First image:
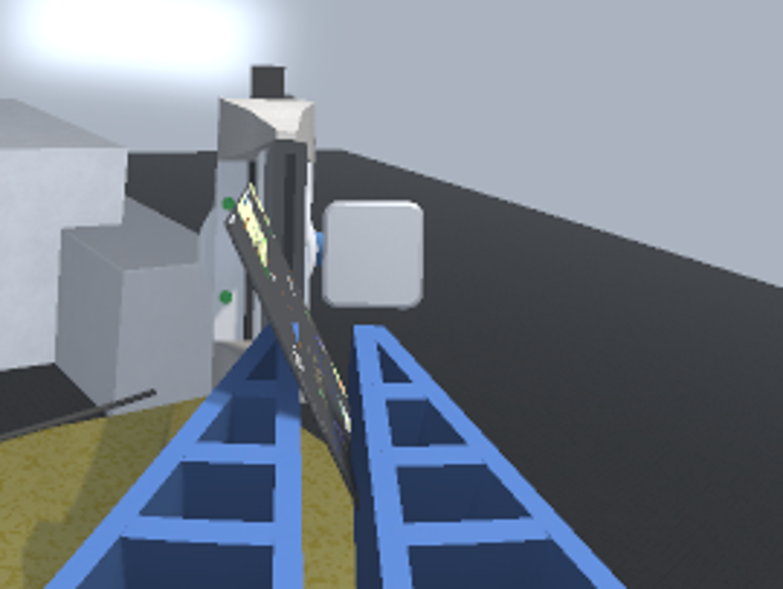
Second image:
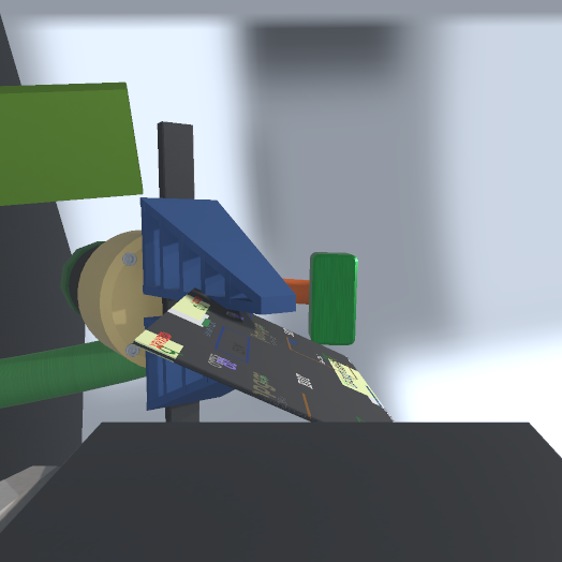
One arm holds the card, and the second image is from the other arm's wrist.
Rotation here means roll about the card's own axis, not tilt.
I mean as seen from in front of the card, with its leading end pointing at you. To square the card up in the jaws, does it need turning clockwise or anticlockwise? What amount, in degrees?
Anticlockwise, 26 degrees
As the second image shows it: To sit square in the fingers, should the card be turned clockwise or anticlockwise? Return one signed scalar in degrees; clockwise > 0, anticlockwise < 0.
-26
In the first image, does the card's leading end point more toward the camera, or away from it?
Away
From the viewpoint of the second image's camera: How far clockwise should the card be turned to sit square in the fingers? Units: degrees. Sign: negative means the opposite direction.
-26
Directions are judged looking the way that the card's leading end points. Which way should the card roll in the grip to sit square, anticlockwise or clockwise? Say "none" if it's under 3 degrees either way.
Clockwise
